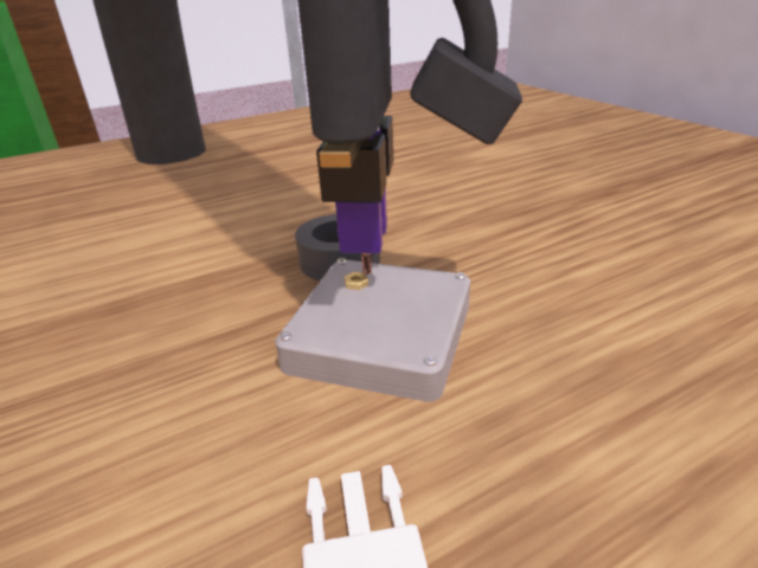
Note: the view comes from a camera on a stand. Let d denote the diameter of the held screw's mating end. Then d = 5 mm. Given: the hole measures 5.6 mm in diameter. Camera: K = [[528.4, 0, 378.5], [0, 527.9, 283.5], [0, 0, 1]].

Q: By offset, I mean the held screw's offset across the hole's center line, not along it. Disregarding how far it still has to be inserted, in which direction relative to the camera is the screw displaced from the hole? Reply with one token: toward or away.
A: away

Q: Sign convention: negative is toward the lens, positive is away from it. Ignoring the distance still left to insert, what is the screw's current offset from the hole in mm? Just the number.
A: 4.4

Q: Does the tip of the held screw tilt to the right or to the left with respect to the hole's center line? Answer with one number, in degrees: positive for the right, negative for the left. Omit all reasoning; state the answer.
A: 0

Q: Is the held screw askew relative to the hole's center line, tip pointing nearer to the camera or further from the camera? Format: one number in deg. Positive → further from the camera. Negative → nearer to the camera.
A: 0

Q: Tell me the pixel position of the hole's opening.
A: [356, 277]

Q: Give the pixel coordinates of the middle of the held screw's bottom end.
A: [367, 272]

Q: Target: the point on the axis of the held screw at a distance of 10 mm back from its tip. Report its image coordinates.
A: [366, 255]

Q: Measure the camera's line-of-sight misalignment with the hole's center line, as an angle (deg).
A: 59

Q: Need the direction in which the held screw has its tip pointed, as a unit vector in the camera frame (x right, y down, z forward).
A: [0.04, 0.85, 0.53]

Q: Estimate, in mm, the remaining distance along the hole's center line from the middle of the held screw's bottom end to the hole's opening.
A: 0.2 mm

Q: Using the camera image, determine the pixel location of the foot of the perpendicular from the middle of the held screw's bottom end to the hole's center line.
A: [356, 277]

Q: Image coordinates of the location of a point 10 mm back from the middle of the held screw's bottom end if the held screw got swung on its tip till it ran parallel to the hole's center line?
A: [366, 255]

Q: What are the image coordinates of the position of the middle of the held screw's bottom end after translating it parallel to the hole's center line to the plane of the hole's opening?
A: [367, 272]
